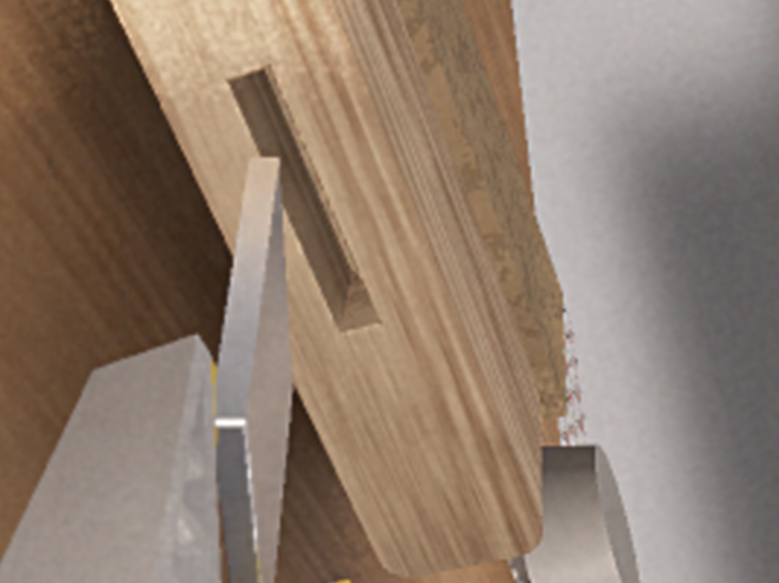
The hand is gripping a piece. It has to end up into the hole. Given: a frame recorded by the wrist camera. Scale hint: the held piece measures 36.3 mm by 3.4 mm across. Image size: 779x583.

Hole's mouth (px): (306, 208)
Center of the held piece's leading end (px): (273, 278)
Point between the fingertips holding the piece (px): (239, 495)
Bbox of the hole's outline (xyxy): [226, 68, 379, 334]
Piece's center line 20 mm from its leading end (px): (259, 392)
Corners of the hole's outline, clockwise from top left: (226, 82), (268, 68), (379, 324), (339, 334)
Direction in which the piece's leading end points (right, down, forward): [0.09, -0.68, 0.72]
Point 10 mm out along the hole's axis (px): (295, 247)
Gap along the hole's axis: 11.8 mm
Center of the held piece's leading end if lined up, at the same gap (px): (293, 254)
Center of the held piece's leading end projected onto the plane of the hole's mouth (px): (286, 232)
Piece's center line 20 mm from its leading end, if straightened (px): (246, 370)
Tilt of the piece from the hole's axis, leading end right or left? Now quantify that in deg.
6° left
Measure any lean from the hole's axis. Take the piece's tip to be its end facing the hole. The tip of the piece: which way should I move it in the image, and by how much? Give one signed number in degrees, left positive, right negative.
-6°
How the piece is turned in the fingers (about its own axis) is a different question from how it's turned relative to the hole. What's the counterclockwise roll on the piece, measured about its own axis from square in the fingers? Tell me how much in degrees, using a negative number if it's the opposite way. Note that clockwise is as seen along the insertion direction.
-21
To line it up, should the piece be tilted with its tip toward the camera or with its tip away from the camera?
Tilt it 8° with its tip away from the camera.
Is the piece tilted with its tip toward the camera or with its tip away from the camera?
It's tilted 8° with its tip toward the camera.
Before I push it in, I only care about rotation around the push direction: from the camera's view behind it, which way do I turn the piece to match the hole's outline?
Counterclockwise
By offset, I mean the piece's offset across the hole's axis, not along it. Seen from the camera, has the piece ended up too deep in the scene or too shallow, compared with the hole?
Too deep
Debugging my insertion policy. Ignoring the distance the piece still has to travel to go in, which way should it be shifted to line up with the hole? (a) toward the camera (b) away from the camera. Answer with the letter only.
a
